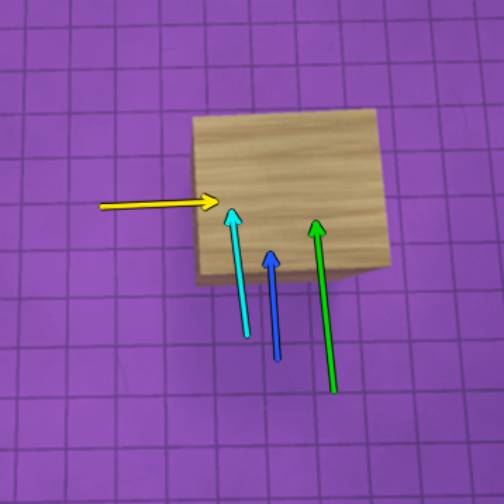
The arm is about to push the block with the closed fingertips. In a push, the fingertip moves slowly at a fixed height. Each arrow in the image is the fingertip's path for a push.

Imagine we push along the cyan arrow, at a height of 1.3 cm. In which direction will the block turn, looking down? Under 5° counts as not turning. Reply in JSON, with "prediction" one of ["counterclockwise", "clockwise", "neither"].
{"prediction": "clockwise"}

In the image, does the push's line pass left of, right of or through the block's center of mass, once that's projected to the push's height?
Left of it

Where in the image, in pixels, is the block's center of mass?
[274, 209]

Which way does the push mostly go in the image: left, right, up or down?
up
